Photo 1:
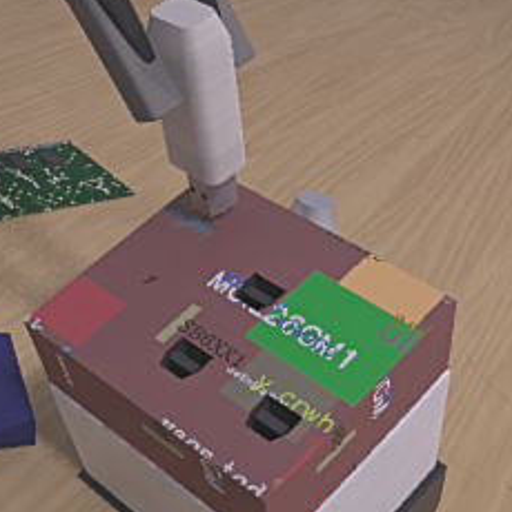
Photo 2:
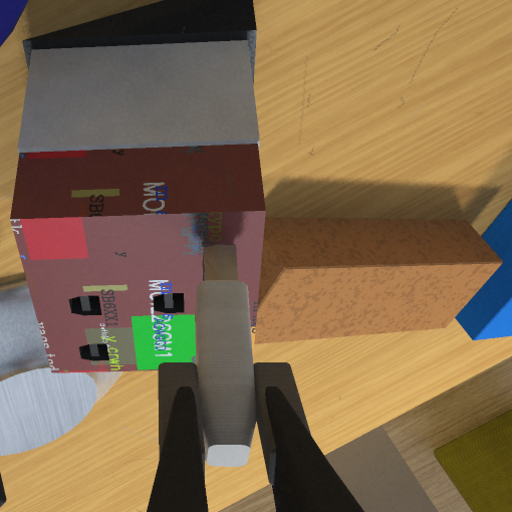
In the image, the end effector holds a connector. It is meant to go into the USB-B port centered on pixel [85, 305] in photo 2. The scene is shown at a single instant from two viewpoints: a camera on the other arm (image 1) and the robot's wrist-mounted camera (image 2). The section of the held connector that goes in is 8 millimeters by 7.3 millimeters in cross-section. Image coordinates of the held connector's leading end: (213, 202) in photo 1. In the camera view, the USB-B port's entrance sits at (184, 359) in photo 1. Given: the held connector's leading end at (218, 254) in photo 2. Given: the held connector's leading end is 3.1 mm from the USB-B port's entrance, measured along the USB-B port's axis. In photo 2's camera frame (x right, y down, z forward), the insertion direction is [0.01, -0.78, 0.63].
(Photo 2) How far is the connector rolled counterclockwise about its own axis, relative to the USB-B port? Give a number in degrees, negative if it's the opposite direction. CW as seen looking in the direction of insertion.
-3

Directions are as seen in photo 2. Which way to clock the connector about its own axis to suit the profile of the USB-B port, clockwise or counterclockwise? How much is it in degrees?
3° counterclockwise

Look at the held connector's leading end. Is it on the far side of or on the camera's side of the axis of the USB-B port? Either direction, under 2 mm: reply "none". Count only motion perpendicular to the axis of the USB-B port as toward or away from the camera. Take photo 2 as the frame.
Camera's side

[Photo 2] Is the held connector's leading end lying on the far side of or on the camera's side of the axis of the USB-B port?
Camera's side

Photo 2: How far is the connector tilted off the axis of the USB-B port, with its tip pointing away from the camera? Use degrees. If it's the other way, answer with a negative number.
-3
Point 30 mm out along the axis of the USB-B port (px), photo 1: (157, 248)
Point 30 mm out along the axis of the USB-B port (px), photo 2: (78, 410)
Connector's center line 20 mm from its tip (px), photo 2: (222, 328)
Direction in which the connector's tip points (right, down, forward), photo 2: [0.02, -0.81, 0.59]
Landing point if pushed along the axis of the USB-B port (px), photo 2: (218, 243)
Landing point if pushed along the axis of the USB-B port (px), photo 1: (215, 213)
